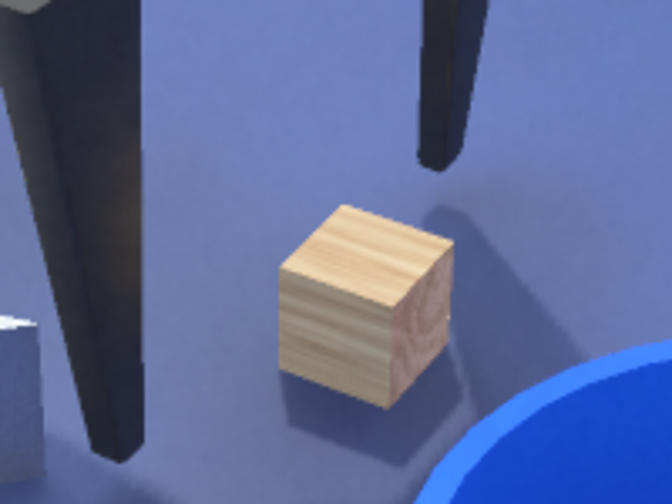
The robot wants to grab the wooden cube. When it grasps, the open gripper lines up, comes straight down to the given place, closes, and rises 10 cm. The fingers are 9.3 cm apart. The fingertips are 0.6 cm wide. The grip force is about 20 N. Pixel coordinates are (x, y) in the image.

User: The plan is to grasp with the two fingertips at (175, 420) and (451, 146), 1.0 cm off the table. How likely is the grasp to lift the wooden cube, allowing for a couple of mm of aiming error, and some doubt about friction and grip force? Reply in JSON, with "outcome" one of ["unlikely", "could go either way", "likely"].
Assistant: {"outcome": "could go either way"}
